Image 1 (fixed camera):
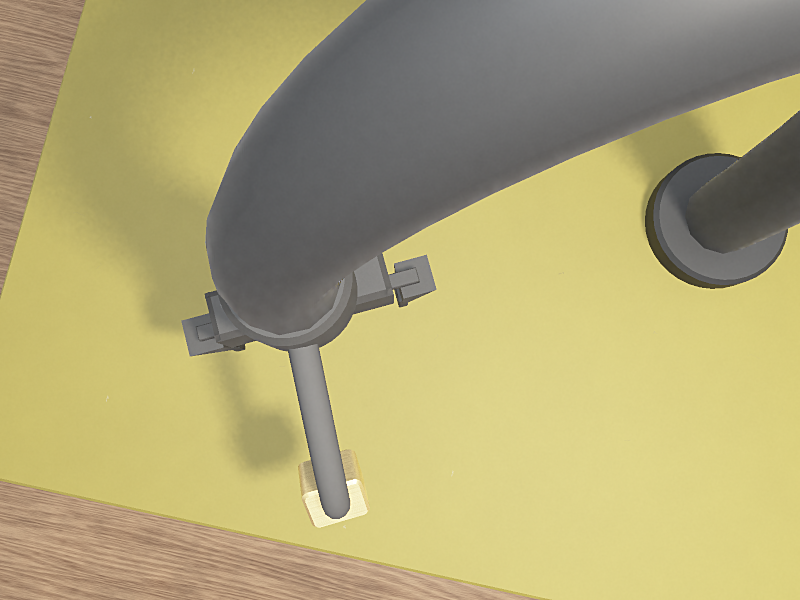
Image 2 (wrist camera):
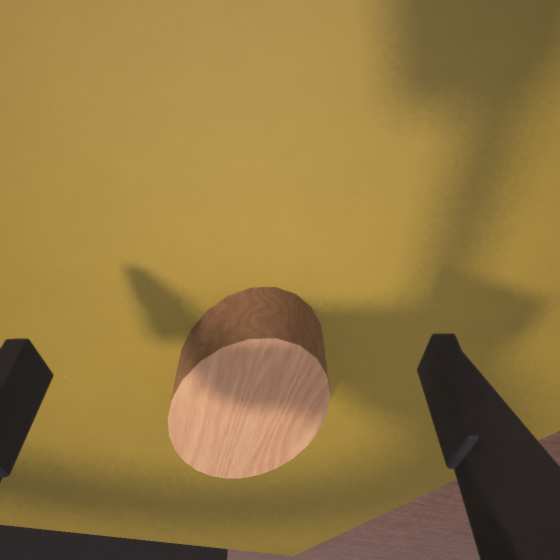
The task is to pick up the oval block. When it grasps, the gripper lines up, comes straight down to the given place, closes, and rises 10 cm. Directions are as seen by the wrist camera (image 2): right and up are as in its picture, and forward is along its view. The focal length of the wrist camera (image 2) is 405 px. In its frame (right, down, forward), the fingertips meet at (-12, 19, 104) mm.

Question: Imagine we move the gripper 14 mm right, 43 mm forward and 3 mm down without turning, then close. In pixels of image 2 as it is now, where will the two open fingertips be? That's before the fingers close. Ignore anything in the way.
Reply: (150, 341) and (418, 338)

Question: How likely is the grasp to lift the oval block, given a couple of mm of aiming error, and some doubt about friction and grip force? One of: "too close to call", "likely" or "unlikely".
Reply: too close to call

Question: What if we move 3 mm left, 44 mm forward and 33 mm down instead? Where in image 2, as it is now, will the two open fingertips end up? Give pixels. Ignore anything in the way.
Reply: (104, 424) and (371, 419)

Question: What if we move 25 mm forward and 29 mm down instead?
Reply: (88, 433) and (395, 428)

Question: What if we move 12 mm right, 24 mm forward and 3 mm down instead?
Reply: (125, 352) and (434, 348)
